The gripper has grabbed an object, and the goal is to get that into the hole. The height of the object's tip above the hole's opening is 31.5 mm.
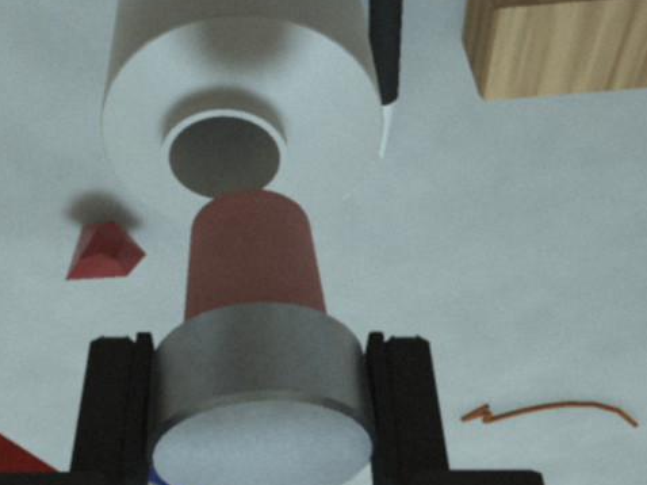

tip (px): (250, 233)
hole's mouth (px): (224, 160)
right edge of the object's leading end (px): (310, 231)
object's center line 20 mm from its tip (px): (255, 316)
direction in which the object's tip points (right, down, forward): [-0.06, -0.76, 0.64]
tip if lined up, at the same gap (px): (224, 268)
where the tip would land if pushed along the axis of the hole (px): (247, 123)
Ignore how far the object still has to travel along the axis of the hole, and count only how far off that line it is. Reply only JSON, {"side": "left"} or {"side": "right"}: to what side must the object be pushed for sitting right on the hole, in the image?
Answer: {"side": "left"}
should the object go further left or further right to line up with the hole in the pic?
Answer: further left
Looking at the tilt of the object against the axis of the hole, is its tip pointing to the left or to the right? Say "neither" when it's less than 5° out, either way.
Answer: neither
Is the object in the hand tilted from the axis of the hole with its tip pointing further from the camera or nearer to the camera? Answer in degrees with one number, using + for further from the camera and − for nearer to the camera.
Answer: 2.1
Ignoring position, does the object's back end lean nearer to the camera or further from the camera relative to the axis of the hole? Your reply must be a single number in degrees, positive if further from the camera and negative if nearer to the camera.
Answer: -2.1
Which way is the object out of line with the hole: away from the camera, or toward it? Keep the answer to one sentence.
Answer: It is out of line toward the camera.
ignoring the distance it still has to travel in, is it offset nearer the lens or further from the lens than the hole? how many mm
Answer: nearer the lens, 10 mm
